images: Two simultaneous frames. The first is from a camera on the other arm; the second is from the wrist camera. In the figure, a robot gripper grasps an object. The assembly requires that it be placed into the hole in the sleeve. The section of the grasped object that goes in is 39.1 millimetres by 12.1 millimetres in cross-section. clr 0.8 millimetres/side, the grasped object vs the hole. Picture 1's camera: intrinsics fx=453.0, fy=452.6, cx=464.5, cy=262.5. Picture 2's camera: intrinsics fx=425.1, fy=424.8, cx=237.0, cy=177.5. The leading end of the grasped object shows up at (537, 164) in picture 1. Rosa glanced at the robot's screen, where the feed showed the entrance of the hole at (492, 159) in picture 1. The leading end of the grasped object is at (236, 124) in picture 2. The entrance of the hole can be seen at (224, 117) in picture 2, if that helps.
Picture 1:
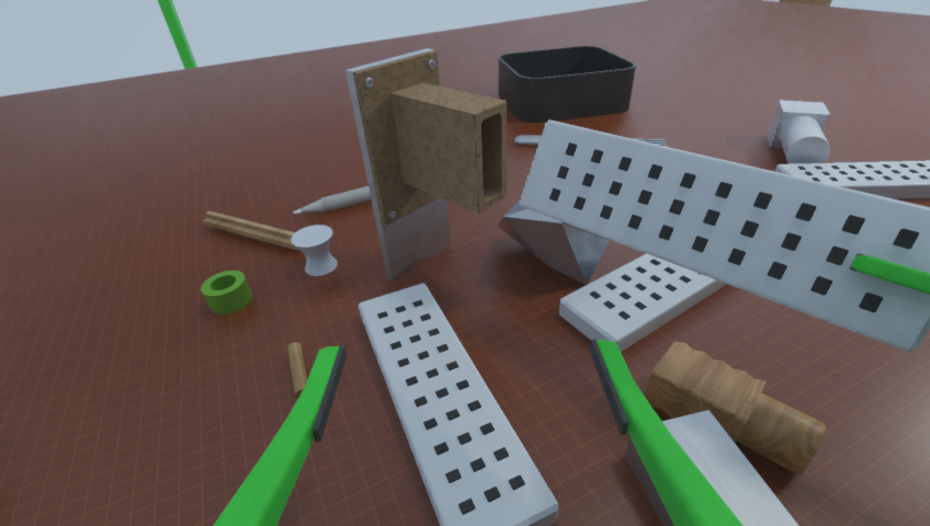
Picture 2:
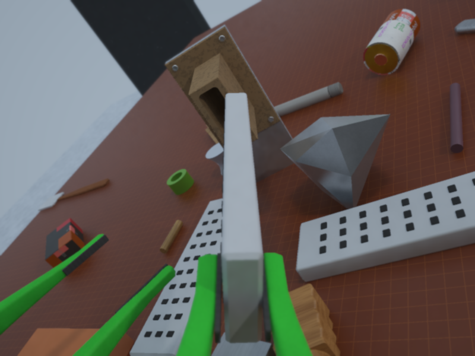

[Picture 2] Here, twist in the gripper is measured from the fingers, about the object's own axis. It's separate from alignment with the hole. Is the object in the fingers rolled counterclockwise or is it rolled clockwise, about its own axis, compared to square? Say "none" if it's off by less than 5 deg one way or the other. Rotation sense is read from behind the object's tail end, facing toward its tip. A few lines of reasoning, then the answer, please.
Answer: Across its tip, its midline runs from (228, 124) to (244, 123)
Square in the fingers, that would run from (228, 124) to (244, 123)
So it's rolled about 0°
Answer: none

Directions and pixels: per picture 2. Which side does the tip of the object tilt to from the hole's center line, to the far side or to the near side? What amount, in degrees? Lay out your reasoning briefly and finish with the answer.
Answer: If it were straight, the object would be seen about 23° from end-on
It's seen about 23° from end-on
Its tail end leans 23 - 23 = 0°
Answer: 0 deg

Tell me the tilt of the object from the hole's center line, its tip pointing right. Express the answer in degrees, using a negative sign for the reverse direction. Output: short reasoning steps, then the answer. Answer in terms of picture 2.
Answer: Tip at (236, 124)
50 mm back along its center line: (238, 165)
If it were straight, that would be at (238, 165)
The difference has a component of 0.0 px right
At about 2.05 px/mm, that's 0.0 / 2.05 = 0.0 mm
Its tail end leans asin(0.0 / 50) = 0° that way
Answer: 0

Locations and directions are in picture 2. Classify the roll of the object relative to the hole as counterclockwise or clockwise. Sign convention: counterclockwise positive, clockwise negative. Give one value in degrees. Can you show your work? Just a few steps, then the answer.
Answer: Across its tip, its midline runs from (228, 124) to (244, 123)
Matched to the hole, that would run from (230, 127) to (243, 120)
So it's rolled about 30° clockwise
Answer: -30

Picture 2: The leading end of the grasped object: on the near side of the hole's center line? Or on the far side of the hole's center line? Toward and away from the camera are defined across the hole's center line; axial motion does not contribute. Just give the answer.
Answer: Near side

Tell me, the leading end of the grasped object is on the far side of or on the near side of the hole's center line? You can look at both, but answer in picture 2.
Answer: Near side

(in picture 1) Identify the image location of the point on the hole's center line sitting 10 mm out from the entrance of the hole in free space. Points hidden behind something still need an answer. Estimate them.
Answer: (509, 165)

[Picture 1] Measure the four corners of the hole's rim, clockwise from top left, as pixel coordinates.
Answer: (481, 120), (501, 111), (502, 193), (483, 203)

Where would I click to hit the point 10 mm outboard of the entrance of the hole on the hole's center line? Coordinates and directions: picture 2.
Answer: (224, 123)

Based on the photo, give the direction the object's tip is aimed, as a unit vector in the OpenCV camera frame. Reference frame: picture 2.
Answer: [-0.02, -0.51, 0.86]

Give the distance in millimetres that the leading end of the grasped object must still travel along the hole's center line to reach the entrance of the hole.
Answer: 19.4 mm

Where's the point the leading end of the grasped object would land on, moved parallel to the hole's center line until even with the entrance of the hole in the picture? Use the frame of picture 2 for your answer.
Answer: (236, 111)

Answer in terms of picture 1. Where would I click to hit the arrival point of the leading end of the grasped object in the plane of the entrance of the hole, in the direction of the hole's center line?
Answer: (503, 154)
